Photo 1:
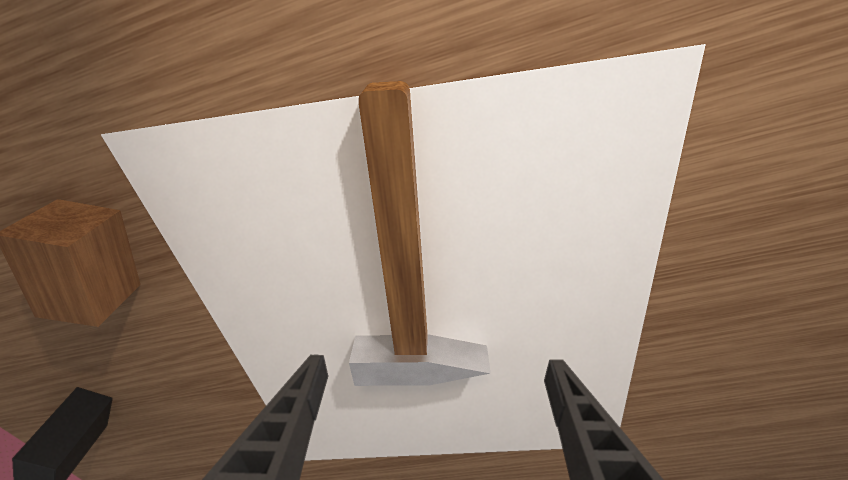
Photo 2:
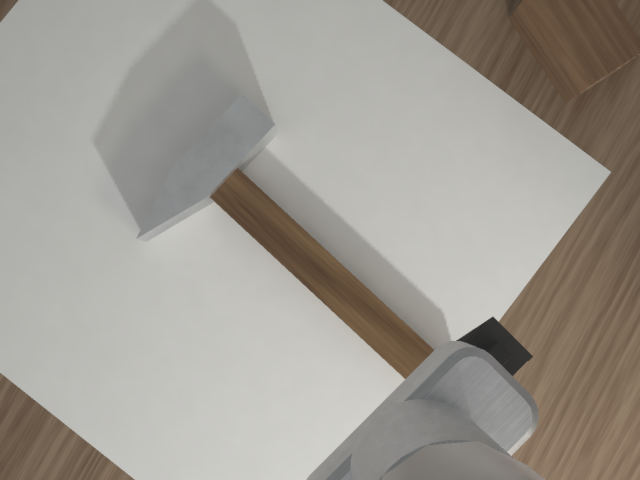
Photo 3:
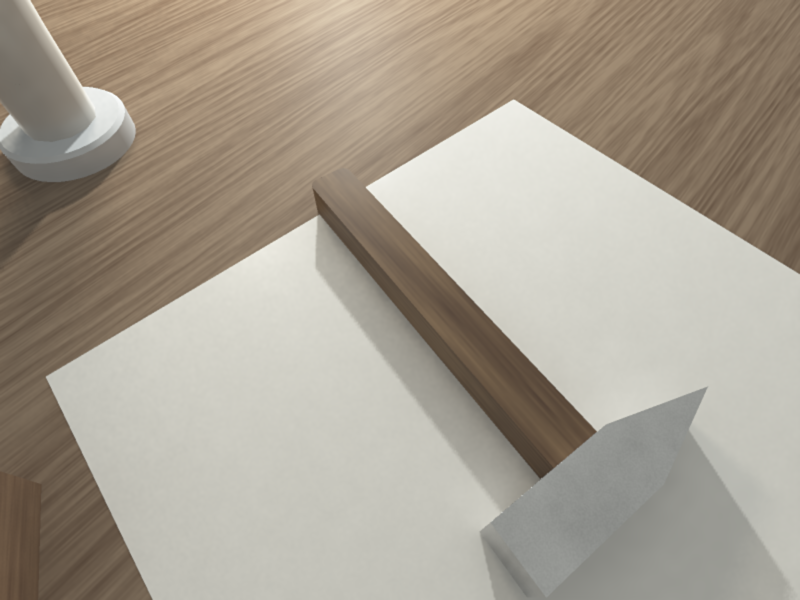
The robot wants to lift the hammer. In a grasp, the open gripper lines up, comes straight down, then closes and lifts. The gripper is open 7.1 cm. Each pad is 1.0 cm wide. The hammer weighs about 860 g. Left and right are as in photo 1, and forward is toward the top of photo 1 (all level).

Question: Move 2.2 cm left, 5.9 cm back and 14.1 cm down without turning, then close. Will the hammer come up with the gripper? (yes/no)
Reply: no

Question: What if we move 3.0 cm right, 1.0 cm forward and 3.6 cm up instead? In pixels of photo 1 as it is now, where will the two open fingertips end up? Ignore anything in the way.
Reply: (412, 466) and (727, 476)

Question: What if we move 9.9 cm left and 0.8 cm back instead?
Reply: (44, 373) and (246, 378)

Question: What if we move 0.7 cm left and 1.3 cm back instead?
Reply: (311, 390) and (519, 394)

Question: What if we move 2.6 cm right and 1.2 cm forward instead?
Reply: (406, 341) and (642, 345)

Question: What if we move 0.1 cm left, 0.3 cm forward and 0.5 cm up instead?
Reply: (318, 371) and (549, 376)

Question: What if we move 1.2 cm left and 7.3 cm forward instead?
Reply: (226, 148) and (547, 148)
